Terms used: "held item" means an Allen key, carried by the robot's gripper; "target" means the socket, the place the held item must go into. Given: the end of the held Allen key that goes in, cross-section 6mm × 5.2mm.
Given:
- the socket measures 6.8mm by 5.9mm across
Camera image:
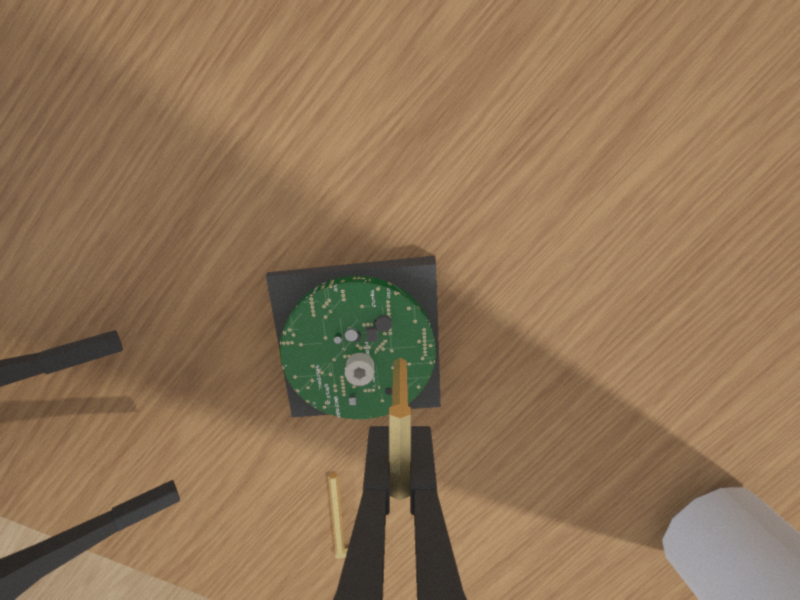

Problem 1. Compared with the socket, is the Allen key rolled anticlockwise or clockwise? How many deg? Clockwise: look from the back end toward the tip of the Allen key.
Clockwise, 4 degrees
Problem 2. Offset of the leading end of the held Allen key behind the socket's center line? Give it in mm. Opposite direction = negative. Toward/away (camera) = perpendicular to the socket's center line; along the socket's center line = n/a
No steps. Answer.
-22
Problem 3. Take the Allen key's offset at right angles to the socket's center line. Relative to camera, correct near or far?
Far
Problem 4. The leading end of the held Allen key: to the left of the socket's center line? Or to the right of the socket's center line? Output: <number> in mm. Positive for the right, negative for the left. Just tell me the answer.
18
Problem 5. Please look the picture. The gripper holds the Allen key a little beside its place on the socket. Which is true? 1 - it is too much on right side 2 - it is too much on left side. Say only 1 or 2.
1
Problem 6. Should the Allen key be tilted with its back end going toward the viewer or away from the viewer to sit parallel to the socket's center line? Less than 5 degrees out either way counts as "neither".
neither
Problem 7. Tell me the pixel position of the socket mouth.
(359, 373)
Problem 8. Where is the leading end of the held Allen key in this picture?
(399, 363)
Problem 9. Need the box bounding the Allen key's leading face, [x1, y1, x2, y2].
[393, 357, 406, 370]
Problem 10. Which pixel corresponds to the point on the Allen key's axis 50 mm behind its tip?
(399, 447)
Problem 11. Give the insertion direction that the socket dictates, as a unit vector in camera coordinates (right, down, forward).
[-0.03, -0.37, 0.93]
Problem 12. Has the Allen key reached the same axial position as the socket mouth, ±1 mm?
No
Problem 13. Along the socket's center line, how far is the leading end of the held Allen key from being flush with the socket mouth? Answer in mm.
29 mm
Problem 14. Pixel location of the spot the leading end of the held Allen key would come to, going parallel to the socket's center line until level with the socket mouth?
(398, 332)
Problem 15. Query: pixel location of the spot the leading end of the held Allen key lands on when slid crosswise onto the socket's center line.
(355, 409)
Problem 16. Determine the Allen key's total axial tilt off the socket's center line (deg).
2 degrees
